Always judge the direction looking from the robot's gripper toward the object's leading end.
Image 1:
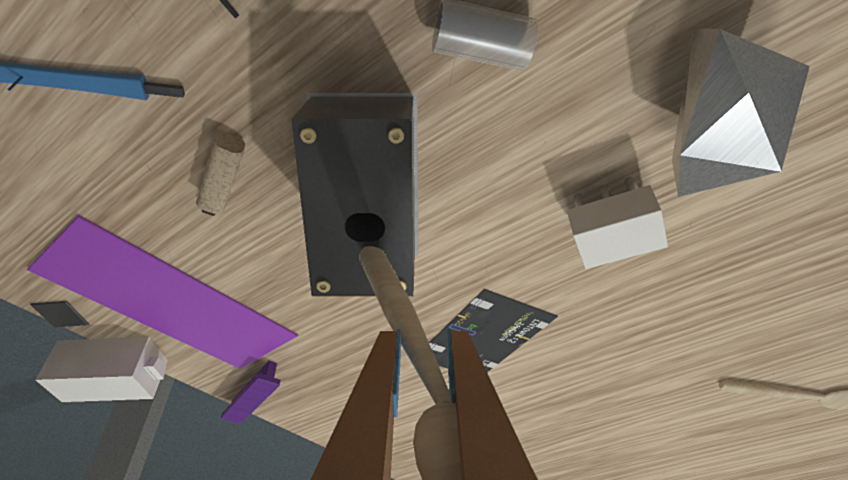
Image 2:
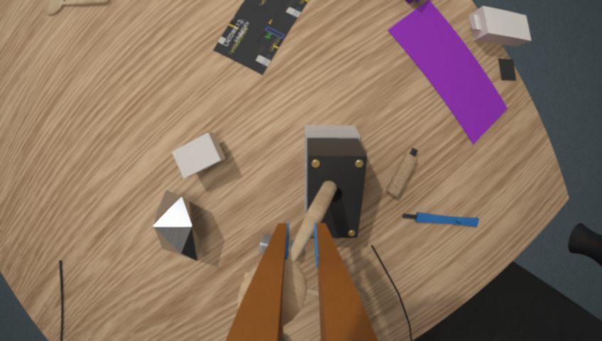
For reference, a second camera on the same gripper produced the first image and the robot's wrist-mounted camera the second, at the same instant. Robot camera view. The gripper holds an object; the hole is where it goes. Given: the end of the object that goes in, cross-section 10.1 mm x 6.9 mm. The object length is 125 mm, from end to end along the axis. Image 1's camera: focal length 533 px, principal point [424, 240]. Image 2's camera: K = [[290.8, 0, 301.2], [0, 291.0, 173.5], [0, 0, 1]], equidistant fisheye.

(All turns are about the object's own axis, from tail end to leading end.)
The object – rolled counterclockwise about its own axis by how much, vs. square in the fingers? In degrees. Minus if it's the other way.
-15
